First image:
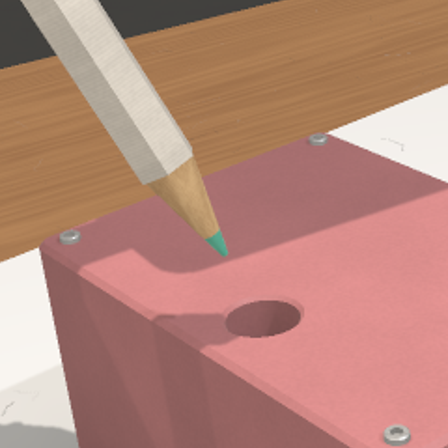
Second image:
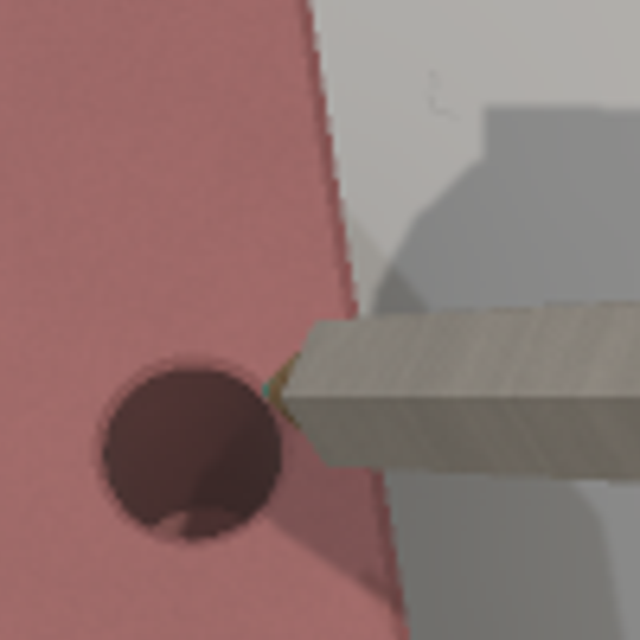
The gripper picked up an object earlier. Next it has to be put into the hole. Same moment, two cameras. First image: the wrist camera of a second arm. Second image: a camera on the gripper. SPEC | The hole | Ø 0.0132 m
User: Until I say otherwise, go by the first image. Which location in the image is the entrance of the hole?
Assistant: (262, 315)

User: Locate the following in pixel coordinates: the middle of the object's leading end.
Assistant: (225, 255)

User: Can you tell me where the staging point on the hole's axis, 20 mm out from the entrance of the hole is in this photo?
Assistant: (250, 212)

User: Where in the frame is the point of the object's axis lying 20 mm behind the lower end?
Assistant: (161, 156)

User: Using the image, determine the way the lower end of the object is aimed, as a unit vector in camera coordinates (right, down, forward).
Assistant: [0.48, 0.79, 0.39]

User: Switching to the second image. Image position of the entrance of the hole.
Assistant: (192, 449)

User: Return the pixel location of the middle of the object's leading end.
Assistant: (268, 390)

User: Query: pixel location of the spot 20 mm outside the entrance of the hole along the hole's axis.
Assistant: (185, 365)

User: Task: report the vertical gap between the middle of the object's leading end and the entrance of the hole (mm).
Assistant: 13.9 mm

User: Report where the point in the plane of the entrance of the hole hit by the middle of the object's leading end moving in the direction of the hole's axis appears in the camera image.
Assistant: (269, 447)

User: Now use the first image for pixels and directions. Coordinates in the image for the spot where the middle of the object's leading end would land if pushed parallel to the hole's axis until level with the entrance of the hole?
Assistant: (234, 326)

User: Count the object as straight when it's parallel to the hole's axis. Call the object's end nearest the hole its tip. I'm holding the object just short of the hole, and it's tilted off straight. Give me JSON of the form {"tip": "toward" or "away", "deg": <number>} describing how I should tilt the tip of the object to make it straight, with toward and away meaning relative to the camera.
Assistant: {"tip": "away", "deg": 7}

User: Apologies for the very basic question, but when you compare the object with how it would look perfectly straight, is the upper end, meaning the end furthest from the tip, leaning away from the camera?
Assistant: Yes

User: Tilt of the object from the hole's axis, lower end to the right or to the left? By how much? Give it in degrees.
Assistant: right, 25°

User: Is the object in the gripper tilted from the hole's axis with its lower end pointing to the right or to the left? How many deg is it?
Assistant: right, 25°

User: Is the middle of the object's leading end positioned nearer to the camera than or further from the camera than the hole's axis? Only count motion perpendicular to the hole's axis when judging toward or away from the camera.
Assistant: nearer

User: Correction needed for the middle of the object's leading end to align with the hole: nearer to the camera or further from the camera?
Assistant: further

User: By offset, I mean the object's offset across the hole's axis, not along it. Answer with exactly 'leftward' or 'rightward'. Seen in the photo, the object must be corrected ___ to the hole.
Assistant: rightward

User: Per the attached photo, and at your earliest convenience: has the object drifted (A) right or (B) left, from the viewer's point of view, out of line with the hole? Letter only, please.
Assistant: B

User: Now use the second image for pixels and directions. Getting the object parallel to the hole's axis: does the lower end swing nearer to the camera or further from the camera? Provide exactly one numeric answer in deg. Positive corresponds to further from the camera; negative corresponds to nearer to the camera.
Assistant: -18

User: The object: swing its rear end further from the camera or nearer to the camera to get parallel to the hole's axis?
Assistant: further
